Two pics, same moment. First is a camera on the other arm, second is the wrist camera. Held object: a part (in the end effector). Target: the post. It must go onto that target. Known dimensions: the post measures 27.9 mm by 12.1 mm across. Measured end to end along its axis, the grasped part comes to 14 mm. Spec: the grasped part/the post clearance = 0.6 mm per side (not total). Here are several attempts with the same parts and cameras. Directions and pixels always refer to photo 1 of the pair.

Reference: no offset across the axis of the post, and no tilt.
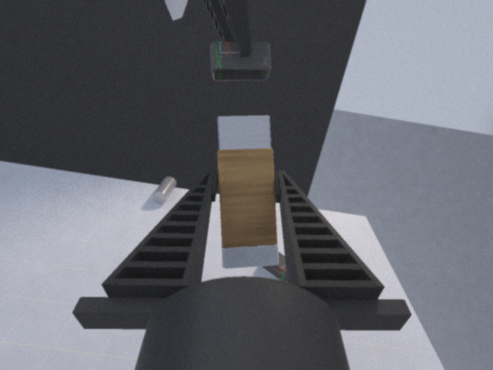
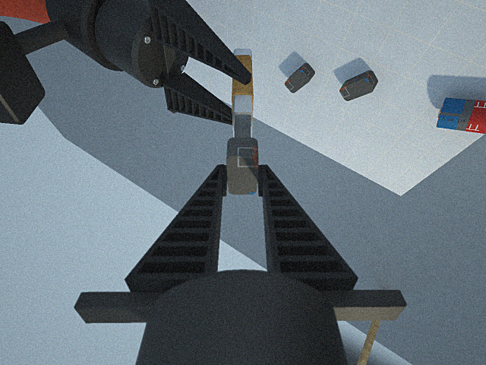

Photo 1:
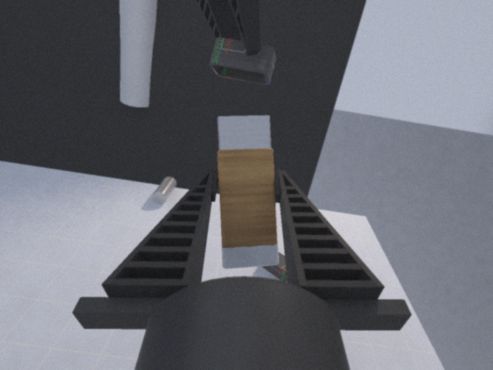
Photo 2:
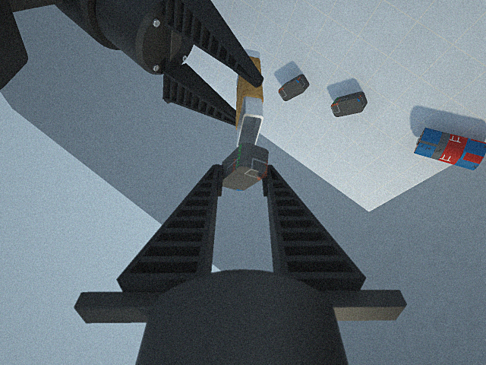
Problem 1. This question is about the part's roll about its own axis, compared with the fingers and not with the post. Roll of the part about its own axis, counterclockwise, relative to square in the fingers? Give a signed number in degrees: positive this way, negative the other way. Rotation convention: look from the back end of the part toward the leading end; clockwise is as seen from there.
-26.5

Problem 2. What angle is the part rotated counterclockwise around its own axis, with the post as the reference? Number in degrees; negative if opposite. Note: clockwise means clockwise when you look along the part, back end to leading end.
-17.1

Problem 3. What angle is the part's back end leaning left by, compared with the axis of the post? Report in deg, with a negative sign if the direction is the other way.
-17.4

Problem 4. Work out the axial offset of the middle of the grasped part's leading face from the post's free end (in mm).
23.1 mm

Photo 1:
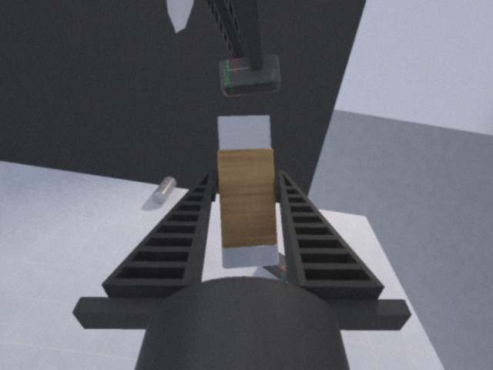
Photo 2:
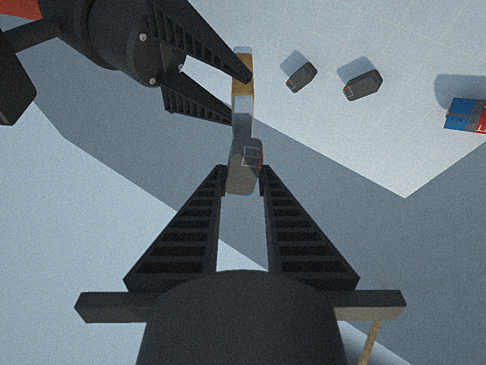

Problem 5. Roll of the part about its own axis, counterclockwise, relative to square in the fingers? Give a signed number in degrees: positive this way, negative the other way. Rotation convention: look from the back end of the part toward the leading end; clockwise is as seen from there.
-10.6

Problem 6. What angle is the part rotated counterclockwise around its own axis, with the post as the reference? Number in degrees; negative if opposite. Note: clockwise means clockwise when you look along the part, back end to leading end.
-10.6

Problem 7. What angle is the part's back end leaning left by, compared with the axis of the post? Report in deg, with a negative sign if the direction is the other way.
+2.2

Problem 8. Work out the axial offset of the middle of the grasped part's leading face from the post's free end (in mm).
16.6 mm

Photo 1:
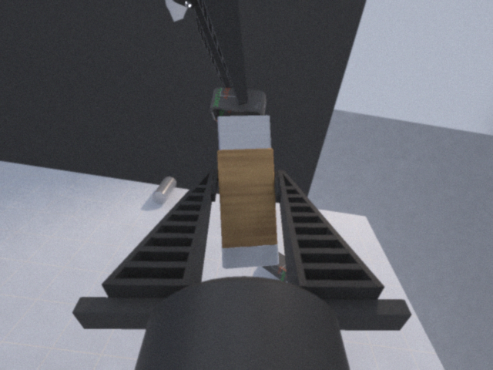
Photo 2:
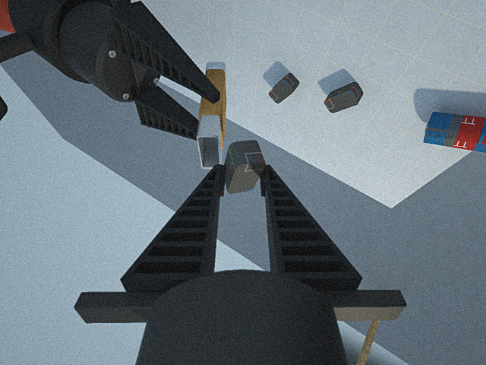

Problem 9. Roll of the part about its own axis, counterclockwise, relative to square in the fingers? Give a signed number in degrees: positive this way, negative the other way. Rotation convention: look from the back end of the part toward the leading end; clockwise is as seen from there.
-12.2

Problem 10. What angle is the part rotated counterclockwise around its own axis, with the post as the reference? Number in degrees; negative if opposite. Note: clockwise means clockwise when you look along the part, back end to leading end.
-10.4

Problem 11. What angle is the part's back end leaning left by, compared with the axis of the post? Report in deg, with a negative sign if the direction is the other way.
-11.2

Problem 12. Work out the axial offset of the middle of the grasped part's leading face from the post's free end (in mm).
6.1 mm

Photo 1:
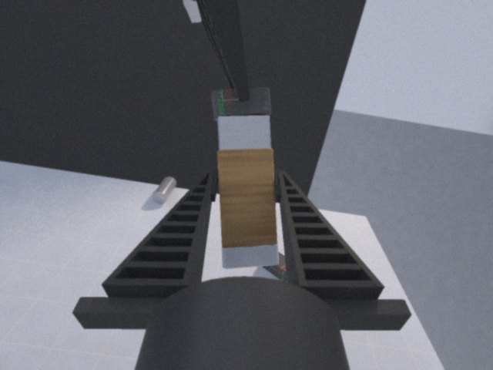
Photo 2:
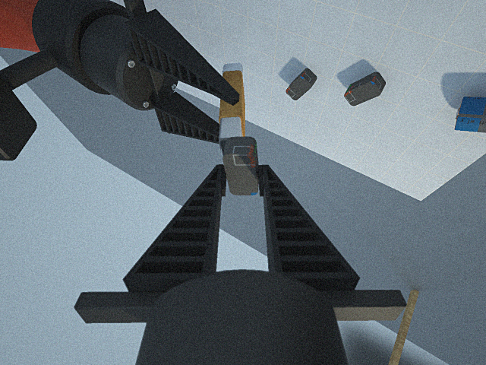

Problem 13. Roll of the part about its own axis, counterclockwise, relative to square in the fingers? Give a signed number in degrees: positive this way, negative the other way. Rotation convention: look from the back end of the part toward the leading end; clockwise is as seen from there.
+6.6

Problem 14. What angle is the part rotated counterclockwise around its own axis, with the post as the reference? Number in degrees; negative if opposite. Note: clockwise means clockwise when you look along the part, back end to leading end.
+1.7

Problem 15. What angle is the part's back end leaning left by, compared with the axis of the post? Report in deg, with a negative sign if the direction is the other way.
+2.9

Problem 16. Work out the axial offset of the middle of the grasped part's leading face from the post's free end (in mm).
2.8 mm

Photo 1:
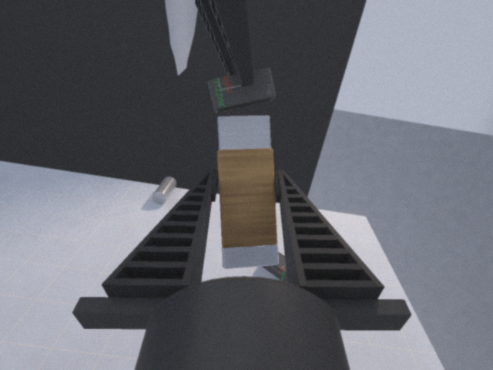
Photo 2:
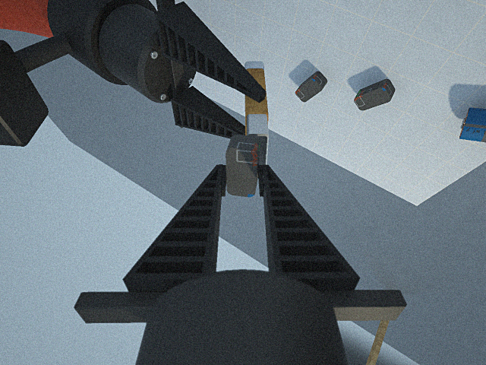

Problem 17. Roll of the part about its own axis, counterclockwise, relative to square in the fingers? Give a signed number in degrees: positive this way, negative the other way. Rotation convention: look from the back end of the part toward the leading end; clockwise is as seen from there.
-0.9

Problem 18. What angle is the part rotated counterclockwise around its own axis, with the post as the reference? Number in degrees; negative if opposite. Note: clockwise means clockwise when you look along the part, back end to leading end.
-1.1

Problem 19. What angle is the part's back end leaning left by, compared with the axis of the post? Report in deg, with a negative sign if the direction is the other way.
+10.2

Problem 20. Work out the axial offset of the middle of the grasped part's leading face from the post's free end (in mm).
5.4 mm
